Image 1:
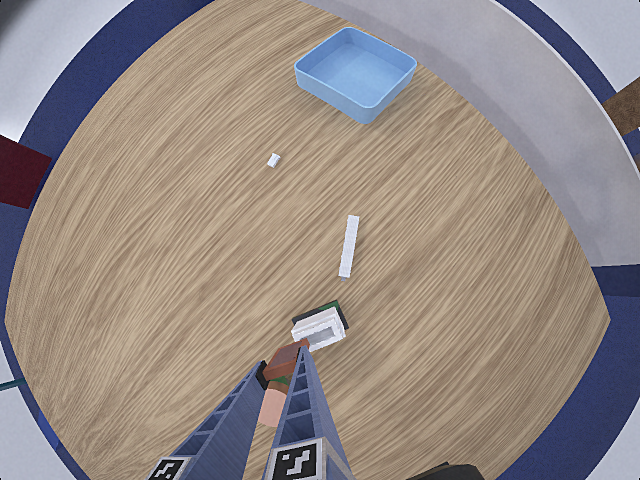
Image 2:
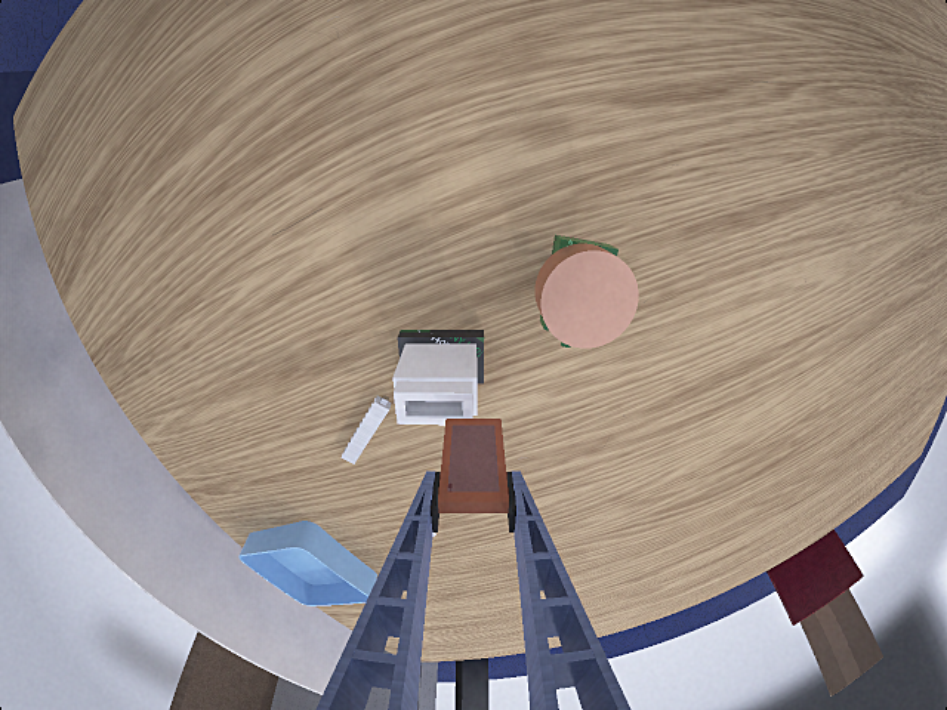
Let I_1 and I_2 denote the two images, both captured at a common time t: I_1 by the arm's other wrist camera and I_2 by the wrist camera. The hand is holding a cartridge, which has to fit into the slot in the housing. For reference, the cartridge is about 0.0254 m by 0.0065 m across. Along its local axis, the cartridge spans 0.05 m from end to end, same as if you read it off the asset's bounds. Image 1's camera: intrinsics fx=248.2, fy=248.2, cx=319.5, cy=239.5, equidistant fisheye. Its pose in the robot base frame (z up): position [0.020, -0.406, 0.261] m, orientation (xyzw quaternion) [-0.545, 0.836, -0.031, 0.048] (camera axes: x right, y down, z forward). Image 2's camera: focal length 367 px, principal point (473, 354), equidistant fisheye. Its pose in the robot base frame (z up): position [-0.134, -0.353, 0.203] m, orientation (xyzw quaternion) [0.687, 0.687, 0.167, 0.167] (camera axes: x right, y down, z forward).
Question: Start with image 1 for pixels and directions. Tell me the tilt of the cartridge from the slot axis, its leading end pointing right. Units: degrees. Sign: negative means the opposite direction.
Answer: 0
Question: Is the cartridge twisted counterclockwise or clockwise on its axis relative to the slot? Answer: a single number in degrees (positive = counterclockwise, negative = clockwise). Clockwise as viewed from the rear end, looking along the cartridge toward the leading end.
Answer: 0
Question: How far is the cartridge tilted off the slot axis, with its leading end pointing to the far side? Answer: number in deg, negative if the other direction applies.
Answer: 0
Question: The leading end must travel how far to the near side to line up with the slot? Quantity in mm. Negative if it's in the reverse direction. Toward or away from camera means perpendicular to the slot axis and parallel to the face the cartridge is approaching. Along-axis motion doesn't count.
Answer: 11
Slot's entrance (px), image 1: (317, 337)
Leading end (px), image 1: (293, 346)
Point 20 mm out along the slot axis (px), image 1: (316, 345)
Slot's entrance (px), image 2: (433, 409)
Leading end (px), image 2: (473, 424)
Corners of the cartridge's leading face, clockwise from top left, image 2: (445, 418), (501, 418), (500, 429), (446, 429)
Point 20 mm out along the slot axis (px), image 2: (429, 436)
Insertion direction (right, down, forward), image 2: [0.00, -0.46, 0.89]
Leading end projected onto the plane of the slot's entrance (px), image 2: (473, 413)
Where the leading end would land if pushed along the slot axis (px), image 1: (295, 343)
